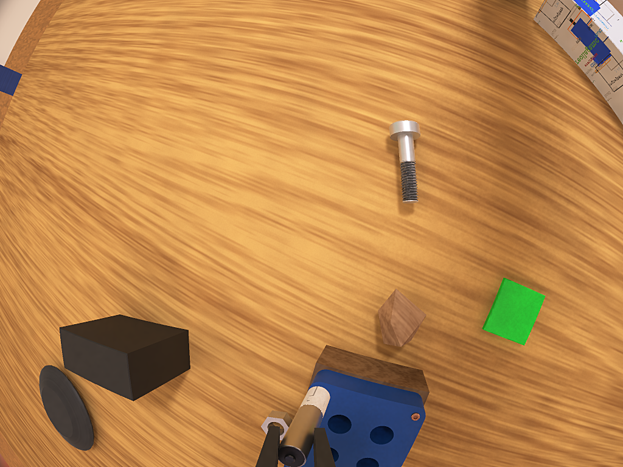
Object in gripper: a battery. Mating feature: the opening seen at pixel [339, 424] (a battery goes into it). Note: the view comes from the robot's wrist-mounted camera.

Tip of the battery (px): [318, 395]
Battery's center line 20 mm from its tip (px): [307, 419]
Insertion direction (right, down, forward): [0.22, 0.05, 0.97]
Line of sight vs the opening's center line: 33 degrees
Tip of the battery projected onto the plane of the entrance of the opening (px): [324, 382]
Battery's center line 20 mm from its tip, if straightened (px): [308, 417]

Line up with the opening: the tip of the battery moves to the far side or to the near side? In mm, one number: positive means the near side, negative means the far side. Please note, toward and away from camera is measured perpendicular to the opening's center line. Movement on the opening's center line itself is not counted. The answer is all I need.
-21.8

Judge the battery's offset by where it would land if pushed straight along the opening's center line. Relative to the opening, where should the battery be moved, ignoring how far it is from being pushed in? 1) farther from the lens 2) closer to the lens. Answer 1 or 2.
1

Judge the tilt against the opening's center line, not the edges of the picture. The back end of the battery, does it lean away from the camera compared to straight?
Yes

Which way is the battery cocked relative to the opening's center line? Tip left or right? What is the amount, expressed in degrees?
0 degrees

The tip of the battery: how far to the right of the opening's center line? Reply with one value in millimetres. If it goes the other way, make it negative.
-14.0

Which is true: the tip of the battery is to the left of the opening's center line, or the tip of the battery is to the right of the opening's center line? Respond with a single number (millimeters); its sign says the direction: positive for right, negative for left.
-14.0
